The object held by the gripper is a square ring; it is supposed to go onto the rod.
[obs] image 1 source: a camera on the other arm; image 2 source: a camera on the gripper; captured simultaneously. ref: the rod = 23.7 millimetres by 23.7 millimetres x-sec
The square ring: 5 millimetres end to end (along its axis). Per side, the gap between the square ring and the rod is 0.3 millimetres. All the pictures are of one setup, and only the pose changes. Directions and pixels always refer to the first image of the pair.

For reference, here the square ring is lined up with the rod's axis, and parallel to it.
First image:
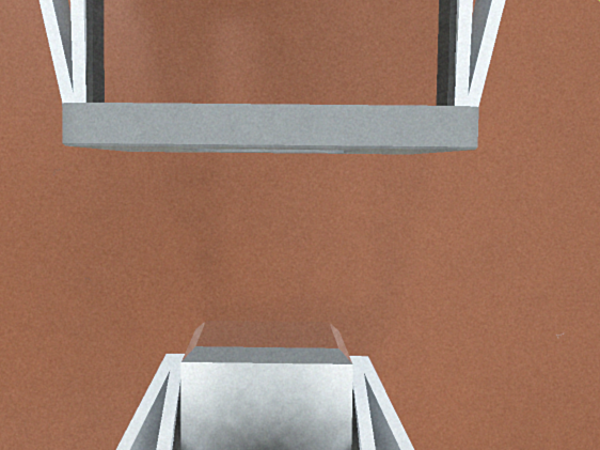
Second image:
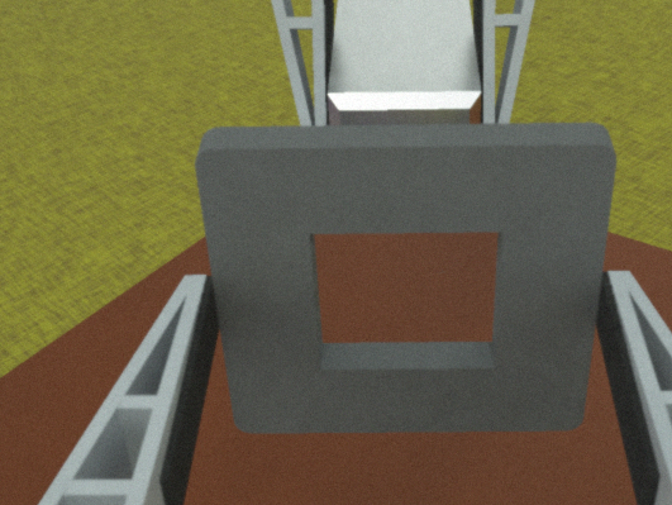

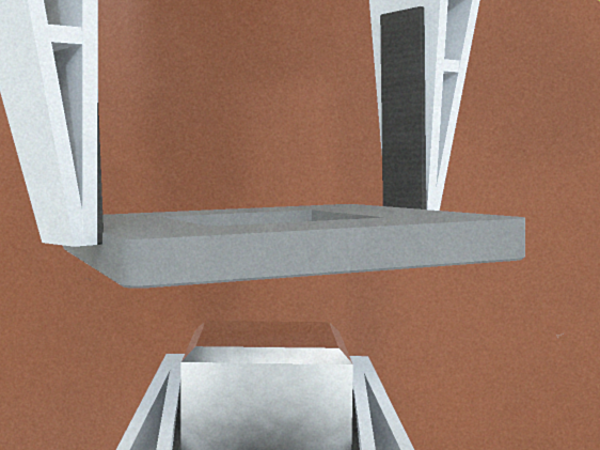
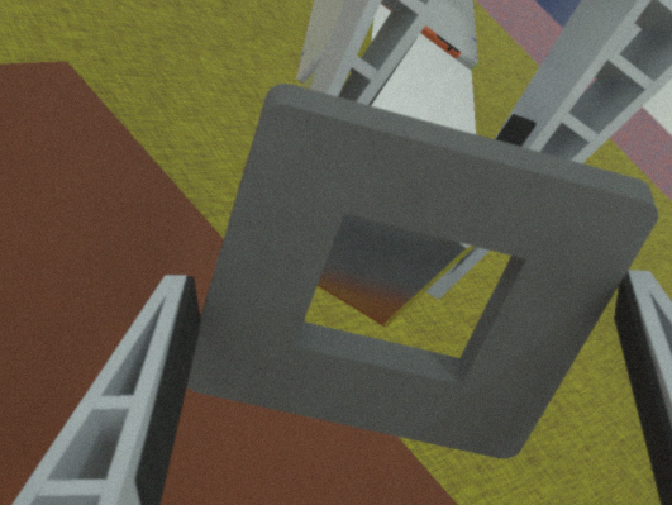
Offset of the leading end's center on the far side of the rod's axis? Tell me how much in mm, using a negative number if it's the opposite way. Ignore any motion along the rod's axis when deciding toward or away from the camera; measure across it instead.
-8.4

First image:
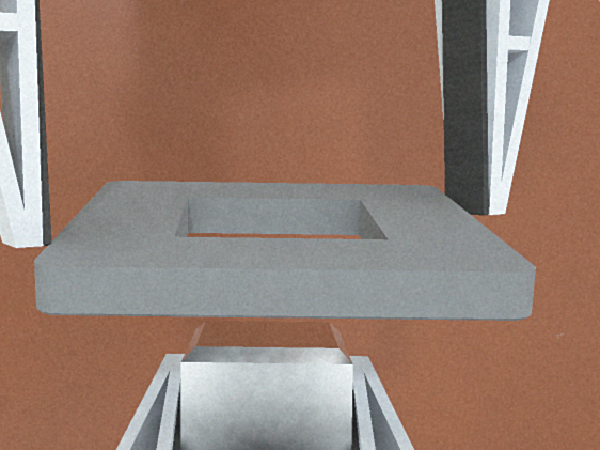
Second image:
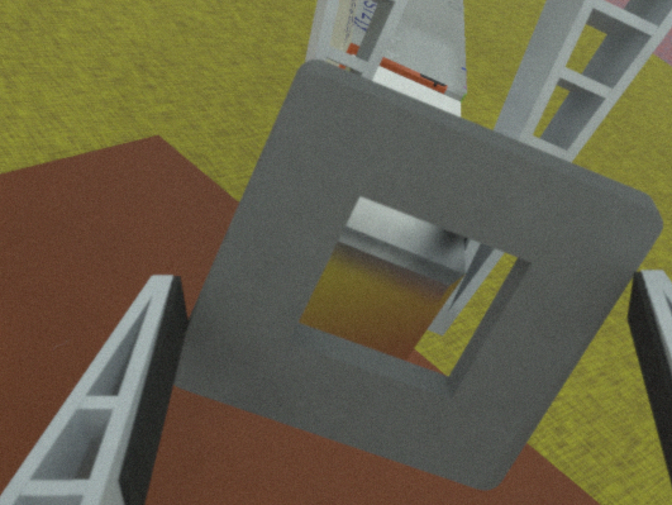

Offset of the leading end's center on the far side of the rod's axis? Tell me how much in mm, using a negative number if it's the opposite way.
-18.5

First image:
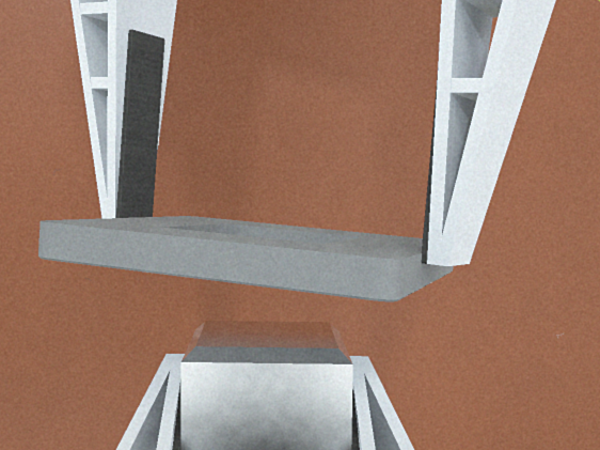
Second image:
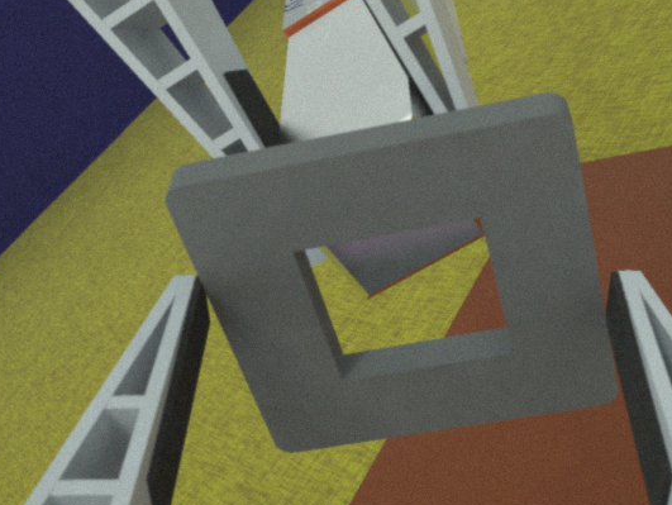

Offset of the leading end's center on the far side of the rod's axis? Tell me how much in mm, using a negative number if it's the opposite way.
3.6
